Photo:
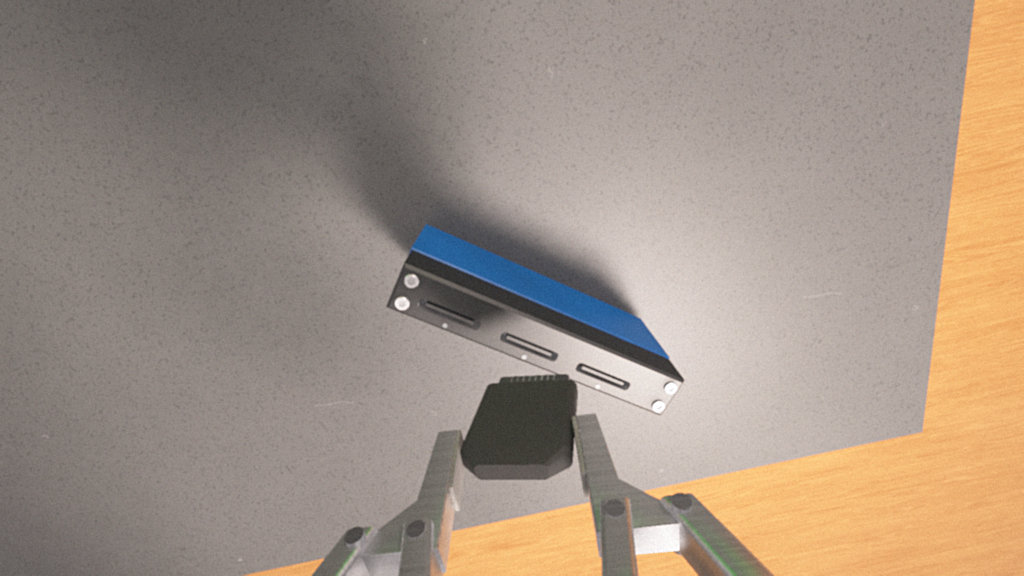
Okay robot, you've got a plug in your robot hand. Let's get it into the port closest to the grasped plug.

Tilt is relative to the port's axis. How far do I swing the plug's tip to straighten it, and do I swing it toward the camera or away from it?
2.2°, toward the camera
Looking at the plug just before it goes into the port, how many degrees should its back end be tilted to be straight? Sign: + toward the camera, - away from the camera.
-2.2°
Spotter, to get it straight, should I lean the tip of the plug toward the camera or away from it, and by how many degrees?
Toward the camera, 2.2°
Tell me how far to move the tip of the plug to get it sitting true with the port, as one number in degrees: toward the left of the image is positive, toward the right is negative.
12.5°
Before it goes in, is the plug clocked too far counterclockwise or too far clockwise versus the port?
counterclockwise
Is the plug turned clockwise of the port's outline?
No.
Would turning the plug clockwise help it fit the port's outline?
Yes.
